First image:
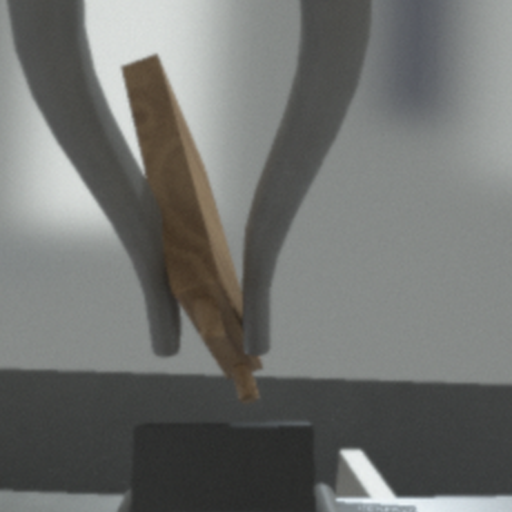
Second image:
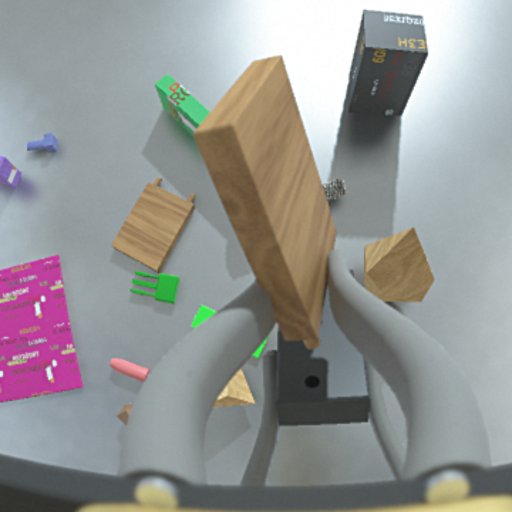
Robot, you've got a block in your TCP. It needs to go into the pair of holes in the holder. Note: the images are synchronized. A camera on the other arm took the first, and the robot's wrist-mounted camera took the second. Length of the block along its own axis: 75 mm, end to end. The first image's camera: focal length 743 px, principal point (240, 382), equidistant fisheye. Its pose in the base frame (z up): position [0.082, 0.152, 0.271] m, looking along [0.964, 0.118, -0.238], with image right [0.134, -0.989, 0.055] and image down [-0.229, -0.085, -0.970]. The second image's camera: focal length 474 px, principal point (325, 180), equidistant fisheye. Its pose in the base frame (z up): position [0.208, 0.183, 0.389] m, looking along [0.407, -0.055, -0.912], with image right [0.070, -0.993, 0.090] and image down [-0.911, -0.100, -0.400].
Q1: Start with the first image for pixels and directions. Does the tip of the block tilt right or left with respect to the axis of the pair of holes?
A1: right
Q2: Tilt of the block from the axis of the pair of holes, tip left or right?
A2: right
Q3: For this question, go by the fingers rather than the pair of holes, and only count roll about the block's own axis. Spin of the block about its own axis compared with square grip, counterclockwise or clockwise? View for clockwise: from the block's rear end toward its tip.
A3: clockwise
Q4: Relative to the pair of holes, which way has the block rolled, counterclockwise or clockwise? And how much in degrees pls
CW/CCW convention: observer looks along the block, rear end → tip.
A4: clockwise, 10°
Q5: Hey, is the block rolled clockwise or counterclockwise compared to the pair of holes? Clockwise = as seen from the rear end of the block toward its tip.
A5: clockwise
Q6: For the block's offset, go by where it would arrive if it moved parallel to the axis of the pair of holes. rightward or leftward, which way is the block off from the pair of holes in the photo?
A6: rightward
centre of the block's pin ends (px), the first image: (234, 373)
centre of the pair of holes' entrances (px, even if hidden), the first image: (213, 463)
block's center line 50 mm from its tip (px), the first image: (185, 191)
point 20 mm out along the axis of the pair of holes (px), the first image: (214, 372)
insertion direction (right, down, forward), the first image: [0.00, 0.92, -0.38]
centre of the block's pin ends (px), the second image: (321, 301)
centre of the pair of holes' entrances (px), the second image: (311, 340)
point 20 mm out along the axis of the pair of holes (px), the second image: (309, 301)
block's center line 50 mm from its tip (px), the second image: (274, 171)
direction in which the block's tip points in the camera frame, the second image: [0.25, 0.83, 0.49]
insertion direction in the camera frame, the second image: [0.01, 0.86, 0.51]
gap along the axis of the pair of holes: 19.6 mm
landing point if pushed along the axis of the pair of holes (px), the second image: (322, 340)
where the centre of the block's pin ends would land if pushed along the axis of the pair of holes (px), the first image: (233, 462)
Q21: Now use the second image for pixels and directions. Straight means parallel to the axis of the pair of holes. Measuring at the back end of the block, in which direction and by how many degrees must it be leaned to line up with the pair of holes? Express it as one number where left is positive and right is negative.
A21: -14°
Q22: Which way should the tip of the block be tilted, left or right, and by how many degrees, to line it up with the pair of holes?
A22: Left, 14 degrees
